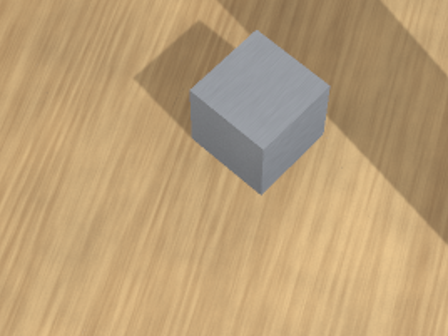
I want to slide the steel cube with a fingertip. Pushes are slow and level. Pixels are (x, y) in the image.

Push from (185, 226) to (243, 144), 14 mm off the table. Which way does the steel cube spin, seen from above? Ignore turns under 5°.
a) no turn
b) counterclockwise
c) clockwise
a
